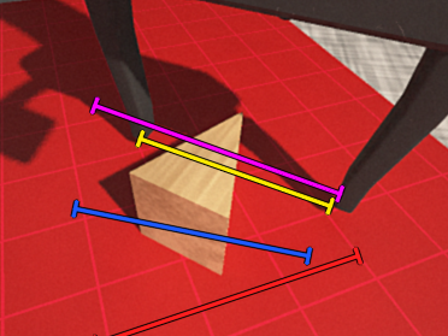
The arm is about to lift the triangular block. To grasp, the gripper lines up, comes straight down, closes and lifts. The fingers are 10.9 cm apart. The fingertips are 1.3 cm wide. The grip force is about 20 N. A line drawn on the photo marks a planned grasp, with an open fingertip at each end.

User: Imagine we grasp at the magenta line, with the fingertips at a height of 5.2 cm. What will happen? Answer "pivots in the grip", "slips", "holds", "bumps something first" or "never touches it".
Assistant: never touches it
